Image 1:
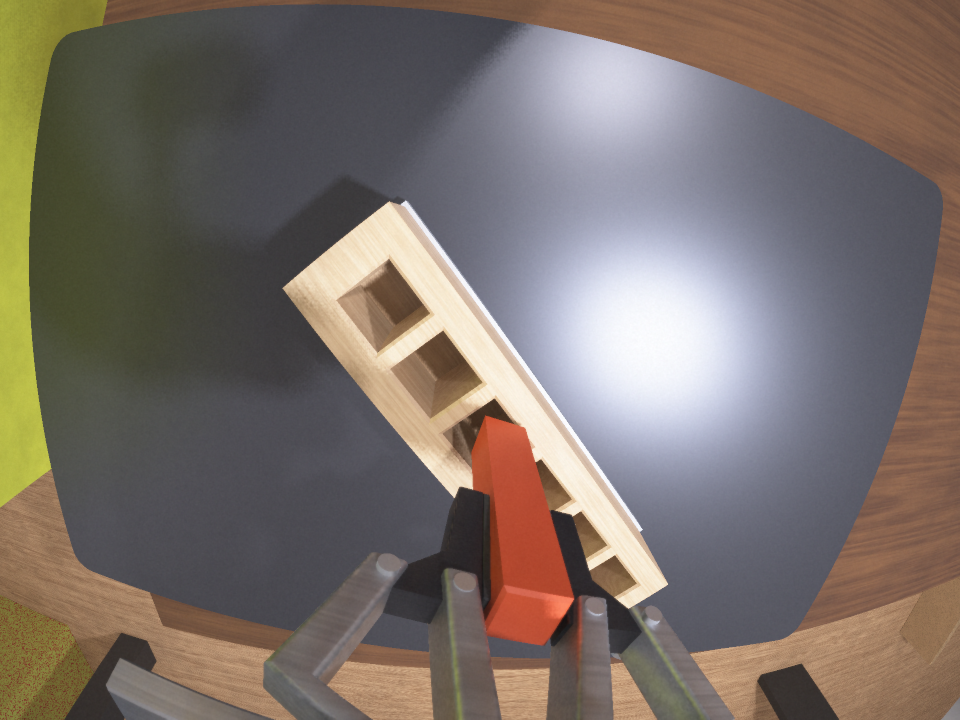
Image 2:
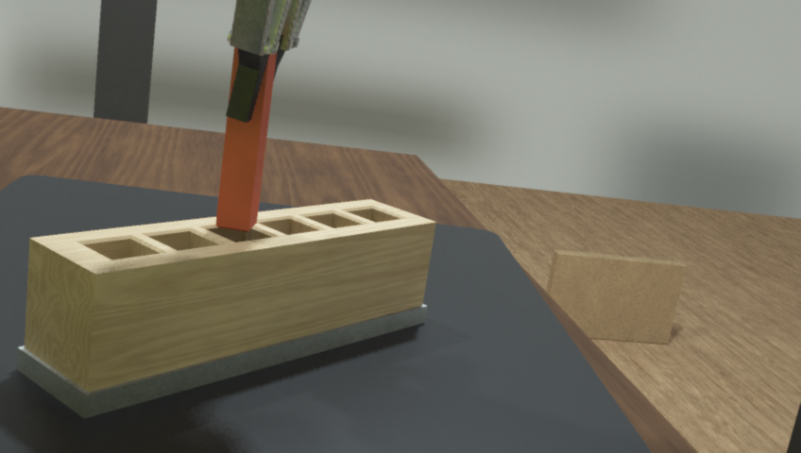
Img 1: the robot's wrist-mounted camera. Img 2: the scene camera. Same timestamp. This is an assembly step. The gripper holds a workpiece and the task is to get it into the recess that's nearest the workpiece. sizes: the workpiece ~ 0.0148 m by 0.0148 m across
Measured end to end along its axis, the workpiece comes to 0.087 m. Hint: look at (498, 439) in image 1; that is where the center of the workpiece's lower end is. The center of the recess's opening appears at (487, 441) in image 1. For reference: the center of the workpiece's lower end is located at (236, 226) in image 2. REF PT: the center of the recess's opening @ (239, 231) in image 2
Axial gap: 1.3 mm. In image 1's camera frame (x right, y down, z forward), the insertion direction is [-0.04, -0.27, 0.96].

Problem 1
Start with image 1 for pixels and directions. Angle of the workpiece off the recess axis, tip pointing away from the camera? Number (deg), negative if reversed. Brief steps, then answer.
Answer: If it were straight, the workpiece would be seen about 25° from end-on
It's seen about 25° from end-on
Its back end leans 25 - 25 = 0°
Final answer: 0

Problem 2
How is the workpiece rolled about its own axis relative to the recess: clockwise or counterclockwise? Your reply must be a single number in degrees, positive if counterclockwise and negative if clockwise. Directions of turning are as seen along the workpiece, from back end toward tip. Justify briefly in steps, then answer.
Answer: Across its tip, its midline runs from (480, 433) to (515, 444)
Matched to the recess, that would run from (487, 425) to (508, 452)
So it's rolled about 35° counterclockwise
Final answer: 35

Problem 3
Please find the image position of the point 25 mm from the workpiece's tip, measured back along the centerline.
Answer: (503, 473)

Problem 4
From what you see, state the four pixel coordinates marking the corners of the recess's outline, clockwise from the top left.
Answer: (442, 435), (494, 399), (530, 446), (479, 479)

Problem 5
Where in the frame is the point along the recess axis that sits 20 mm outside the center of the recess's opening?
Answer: (490, 467)

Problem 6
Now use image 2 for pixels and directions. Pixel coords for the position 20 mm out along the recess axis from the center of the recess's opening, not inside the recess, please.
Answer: (244, 187)

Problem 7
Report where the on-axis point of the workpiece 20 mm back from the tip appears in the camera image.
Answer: (241, 182)

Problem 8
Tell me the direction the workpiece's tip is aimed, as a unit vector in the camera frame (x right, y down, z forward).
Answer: [-0.15, 0.95, 0.26]

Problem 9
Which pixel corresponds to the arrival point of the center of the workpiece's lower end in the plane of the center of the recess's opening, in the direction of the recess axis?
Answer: (236, 228)

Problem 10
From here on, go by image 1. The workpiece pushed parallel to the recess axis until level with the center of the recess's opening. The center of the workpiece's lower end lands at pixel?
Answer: (497, 437)

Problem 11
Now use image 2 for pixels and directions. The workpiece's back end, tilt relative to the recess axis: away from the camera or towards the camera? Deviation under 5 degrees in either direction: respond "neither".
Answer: neither
